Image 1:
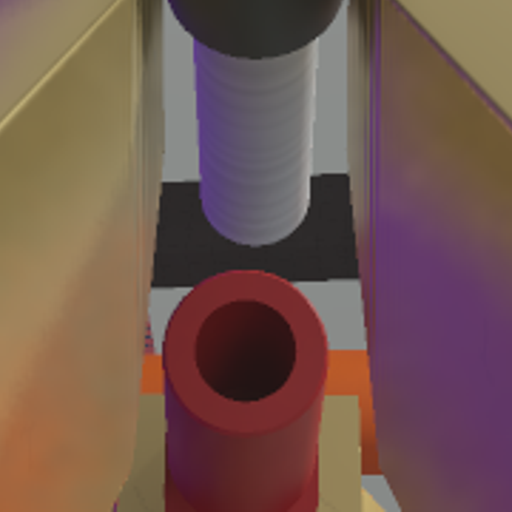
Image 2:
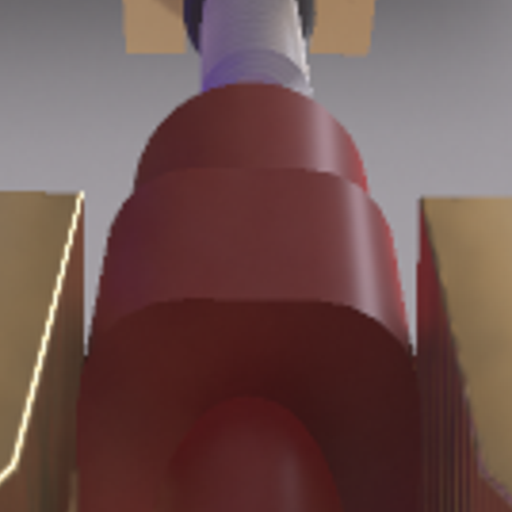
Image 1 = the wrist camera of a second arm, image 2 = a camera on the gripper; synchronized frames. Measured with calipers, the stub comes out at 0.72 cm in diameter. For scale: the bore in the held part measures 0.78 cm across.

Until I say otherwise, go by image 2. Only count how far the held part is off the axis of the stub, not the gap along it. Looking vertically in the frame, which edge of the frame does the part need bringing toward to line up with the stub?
The bottom edge

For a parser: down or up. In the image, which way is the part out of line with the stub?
up

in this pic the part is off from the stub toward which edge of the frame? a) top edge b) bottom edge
a

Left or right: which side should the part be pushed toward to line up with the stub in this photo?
right

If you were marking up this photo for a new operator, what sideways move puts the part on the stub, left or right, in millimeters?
Right, 0.7 mm
